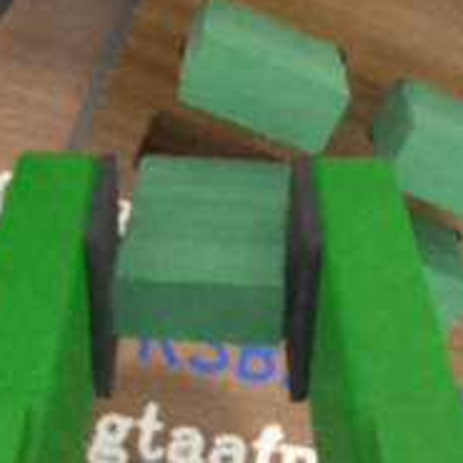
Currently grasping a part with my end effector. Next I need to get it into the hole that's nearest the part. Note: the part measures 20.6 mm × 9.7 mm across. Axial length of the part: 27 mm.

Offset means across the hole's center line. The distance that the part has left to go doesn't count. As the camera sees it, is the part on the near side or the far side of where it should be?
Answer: the near side
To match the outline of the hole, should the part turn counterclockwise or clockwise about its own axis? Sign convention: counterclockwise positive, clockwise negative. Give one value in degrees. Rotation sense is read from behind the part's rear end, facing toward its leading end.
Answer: -22
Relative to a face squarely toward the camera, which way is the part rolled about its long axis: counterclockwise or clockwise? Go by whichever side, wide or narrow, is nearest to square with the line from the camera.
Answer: counterclockwise
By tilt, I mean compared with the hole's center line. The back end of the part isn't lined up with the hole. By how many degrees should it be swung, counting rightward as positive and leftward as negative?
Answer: +2°
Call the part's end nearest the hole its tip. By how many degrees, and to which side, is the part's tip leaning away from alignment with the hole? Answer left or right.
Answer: 2 degrees, right
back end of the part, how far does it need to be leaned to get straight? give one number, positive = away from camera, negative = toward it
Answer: -6°
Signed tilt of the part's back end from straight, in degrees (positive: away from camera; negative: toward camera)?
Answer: +6°
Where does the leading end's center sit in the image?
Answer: (214, 187)
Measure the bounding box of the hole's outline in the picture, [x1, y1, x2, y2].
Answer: [128, 107, 292, 222]
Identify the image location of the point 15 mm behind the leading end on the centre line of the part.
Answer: (205, 252)
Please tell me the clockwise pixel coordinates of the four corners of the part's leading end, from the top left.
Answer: (141, 155), (289, 162), (285, 219), (143, 212)
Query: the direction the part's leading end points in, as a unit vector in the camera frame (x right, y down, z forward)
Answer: [0.08, -0.59, 0.80]
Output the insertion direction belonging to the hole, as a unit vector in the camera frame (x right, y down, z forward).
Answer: [0.04, -0.50, 0.86]
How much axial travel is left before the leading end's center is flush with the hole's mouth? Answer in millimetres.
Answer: 10.4 mm
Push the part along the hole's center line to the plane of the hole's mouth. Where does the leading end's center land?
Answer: (216, 156)
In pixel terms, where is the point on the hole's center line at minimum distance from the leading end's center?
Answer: (207, 199)
